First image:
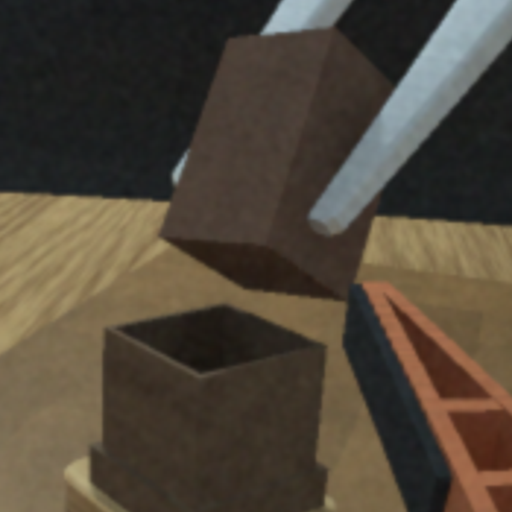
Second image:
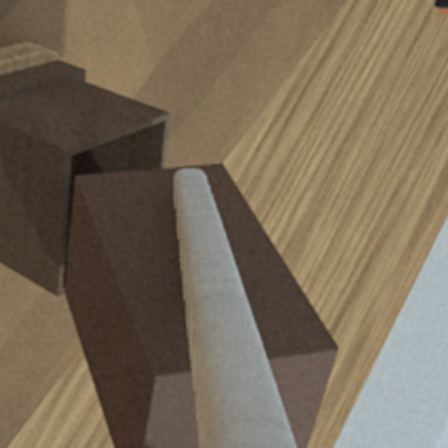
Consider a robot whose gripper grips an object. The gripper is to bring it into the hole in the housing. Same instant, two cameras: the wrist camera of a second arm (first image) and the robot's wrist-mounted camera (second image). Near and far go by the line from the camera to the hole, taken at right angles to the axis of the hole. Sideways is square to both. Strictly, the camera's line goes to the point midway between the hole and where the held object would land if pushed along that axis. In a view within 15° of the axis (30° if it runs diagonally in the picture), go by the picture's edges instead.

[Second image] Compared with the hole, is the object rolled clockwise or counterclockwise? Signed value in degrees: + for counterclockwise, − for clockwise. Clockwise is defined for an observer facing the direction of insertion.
5

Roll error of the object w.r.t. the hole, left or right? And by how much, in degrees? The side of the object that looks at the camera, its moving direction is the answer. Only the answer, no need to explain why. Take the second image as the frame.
5 degrees left

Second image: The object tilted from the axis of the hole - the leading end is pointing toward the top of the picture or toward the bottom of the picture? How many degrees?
27 degrees up

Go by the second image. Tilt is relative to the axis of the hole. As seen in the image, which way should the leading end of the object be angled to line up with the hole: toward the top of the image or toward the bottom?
bottom

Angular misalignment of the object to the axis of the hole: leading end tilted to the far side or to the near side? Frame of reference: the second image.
far side

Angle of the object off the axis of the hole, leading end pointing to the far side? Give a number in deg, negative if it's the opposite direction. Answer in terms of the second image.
21

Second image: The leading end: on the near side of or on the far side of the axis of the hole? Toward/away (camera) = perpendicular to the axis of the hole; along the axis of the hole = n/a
near side
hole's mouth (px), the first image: (214, 336)
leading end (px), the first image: (253, 269)
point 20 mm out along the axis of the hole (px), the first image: (218, 238)
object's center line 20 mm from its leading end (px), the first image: (283, 178)
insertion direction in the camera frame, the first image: [-0.01, 0.96, 0.30]
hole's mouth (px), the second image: (115, 201)
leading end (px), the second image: (141, 228)
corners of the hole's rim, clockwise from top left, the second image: (71, 155), (165, 120), (153, 241), (62, 288)
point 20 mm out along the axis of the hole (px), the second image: (193, 238)
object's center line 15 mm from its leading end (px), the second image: (166, 283)
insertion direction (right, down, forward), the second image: [-0.74, -0.27, 0.62]
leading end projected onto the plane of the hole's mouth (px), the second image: (91, 204)
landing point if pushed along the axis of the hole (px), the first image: (249, 332)

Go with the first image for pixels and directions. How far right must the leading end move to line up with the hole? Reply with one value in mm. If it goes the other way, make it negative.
-7.1

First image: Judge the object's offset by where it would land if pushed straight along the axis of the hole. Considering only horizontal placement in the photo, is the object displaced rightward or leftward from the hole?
It's displaced rightward.

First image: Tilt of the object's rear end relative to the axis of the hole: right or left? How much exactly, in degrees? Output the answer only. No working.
15 degrees right

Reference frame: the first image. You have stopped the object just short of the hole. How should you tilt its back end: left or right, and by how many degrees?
Left, 15°
